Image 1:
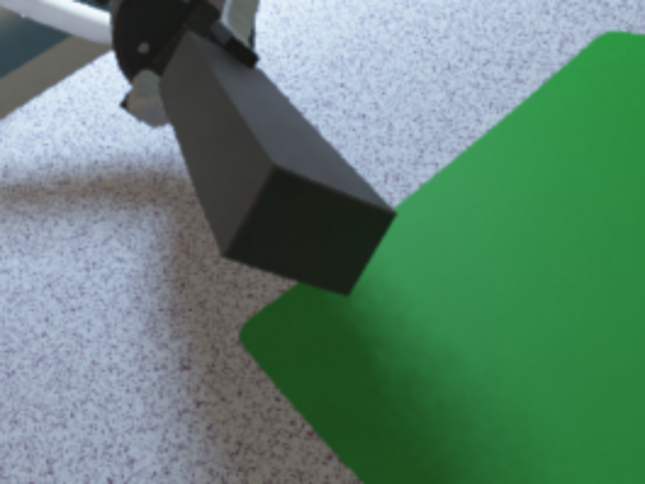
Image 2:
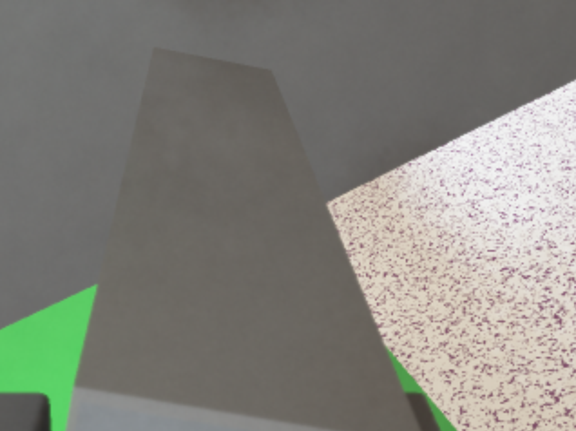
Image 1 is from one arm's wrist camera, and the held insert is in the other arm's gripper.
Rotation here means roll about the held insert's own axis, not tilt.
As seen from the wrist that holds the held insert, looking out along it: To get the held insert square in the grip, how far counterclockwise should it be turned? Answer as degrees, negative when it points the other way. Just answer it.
11

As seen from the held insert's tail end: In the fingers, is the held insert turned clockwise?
yes
